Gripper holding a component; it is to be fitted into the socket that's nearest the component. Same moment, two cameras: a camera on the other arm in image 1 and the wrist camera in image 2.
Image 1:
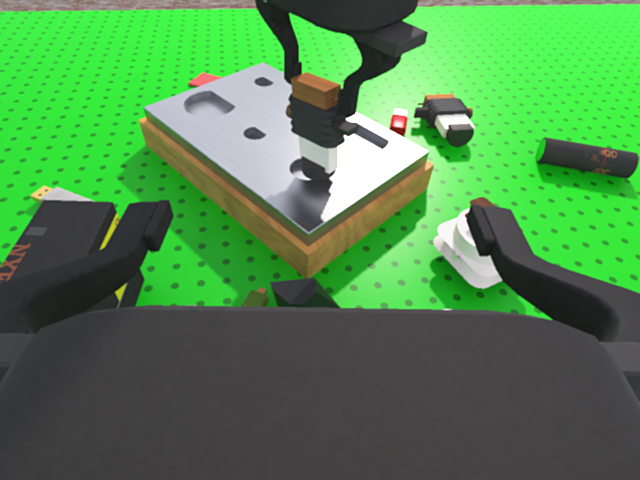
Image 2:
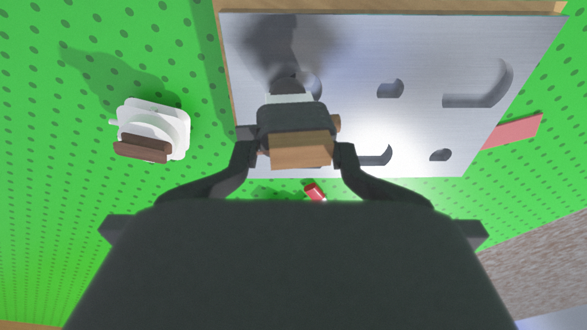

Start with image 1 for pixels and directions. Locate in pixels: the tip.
[319, 170]
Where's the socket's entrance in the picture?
[307, 168]
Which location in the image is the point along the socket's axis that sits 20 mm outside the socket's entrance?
[308, 142]
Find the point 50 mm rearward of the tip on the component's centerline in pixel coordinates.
[316, 97]
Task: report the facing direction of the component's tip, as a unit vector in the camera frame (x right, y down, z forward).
[0.03, 0.73, 0.68]
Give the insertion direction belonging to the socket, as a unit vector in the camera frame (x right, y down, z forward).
[-0.04, 0.68, 0.73]
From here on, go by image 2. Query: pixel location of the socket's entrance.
[302, 90]
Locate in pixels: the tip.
[286, 94]
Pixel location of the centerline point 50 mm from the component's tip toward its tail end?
[298, 144]
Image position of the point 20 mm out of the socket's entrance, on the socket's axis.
[304, 107]
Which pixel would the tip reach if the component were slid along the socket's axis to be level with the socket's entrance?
[286, 92]
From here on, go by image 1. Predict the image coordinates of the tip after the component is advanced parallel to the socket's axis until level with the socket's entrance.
[318, 174]
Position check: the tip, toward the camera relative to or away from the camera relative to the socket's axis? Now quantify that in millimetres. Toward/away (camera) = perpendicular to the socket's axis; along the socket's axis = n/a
Toward, 6.0 mm
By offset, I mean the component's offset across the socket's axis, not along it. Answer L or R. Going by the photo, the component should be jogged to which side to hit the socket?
L
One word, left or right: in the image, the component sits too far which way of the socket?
right
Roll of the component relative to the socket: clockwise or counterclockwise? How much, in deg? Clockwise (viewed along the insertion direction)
0°
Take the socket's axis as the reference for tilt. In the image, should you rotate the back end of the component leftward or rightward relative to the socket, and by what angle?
Rightward, 5°
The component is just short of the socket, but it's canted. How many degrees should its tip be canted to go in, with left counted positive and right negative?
+5°
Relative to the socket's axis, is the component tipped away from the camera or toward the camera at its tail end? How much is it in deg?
Away, 4°
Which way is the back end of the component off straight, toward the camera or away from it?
Away from the camera, by 4°.
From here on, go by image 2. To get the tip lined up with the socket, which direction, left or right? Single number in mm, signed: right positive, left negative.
9.6
